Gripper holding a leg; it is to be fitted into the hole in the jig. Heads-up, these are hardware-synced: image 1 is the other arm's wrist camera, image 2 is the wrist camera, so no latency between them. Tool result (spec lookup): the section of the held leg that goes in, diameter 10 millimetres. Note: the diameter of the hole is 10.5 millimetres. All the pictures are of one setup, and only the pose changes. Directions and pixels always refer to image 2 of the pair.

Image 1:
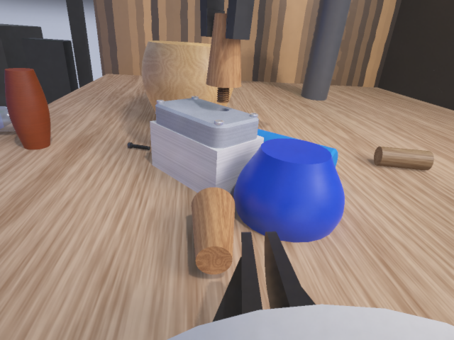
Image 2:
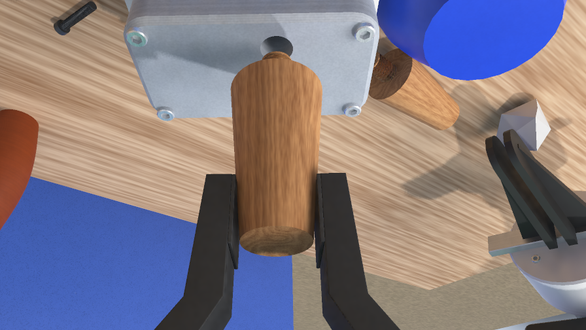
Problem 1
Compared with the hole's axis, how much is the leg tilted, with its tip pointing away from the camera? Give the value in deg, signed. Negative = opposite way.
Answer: 0
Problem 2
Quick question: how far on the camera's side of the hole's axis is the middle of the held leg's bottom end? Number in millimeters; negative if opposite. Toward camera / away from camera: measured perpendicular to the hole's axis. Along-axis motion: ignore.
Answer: 0.0
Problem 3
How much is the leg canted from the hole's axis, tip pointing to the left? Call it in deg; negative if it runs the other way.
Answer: 0
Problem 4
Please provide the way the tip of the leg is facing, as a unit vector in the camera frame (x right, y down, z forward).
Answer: [-0.02, -0.83, 0.56]

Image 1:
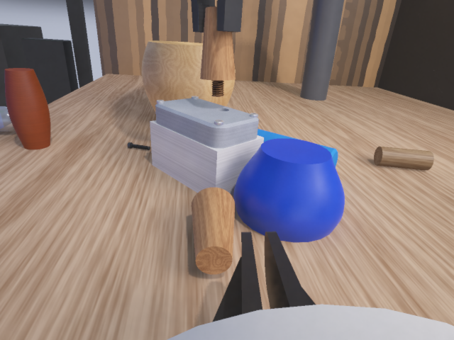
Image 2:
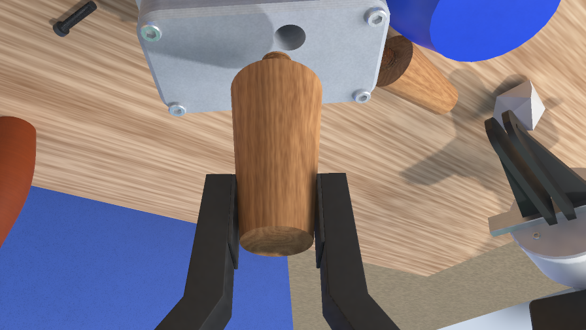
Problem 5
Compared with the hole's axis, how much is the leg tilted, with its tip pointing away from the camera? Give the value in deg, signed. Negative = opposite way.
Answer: 0
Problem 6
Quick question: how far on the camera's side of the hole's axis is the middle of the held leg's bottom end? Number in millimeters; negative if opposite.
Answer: -0.7
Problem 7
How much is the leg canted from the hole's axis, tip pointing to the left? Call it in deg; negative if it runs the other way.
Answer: -4
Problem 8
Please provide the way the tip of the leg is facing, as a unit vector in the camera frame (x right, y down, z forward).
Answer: [-0.02, -0.83, 0.56]

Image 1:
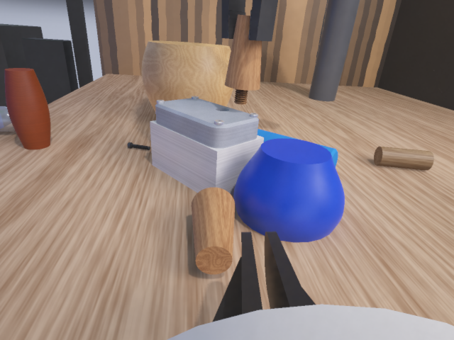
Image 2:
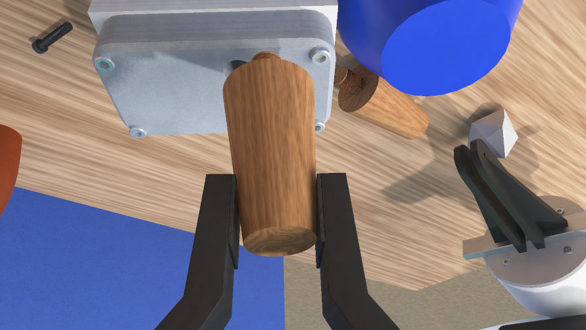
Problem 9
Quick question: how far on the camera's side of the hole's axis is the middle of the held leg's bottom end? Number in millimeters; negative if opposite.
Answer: 10.4
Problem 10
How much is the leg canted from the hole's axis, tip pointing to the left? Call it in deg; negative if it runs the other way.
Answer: 3
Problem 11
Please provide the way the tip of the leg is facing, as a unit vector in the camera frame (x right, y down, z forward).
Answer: [-0.09, -0.83, 0.56]

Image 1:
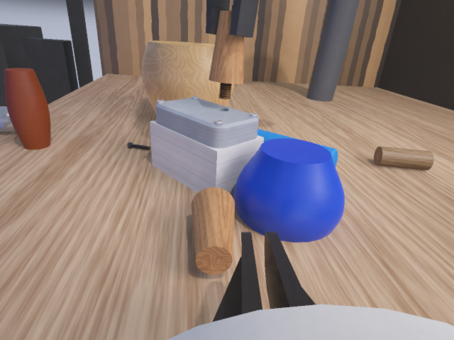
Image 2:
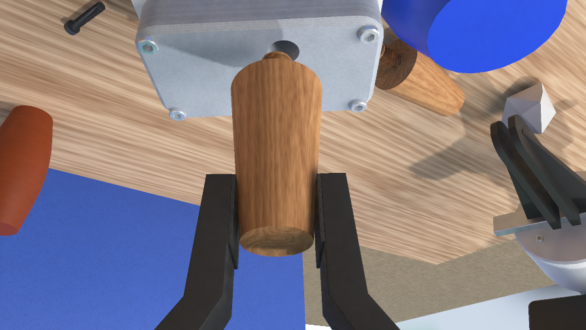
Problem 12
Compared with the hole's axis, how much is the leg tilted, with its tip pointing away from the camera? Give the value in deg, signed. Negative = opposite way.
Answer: 3
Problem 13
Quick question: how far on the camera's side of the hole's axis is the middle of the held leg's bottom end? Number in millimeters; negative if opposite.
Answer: 3.7
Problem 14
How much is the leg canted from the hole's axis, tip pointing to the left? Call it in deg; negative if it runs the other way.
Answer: -1
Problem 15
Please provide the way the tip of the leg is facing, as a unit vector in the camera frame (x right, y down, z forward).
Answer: [-0.02, -0.83, 0.56]
